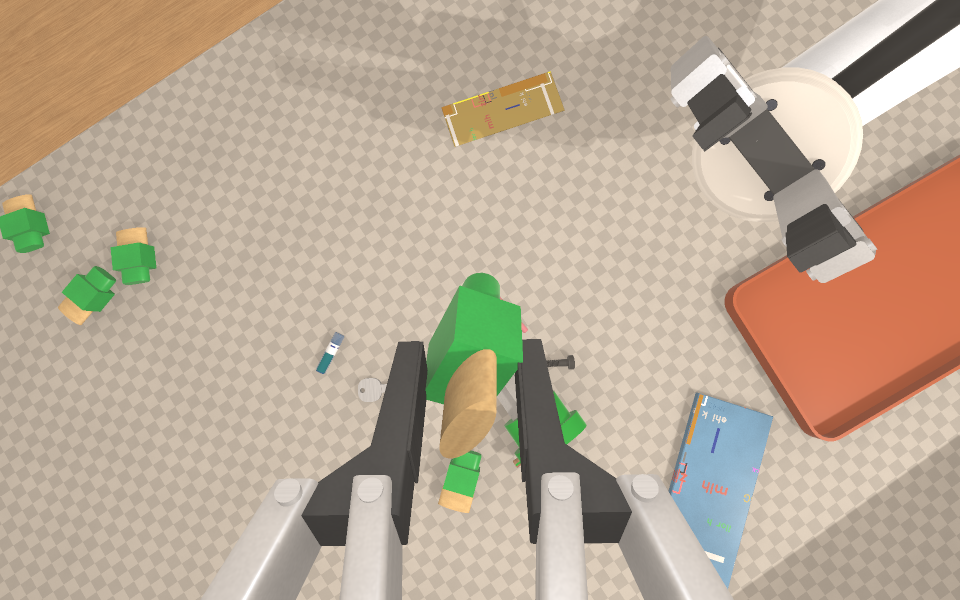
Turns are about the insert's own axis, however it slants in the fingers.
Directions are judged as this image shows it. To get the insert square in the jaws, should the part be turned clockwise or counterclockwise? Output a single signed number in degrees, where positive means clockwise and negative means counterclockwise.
-25
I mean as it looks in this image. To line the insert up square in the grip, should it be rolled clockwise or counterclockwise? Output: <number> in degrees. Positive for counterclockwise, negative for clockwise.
25
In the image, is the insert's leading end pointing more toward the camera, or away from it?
away
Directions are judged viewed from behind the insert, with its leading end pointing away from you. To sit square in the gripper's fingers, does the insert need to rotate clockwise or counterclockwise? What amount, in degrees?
25° counterclockwise
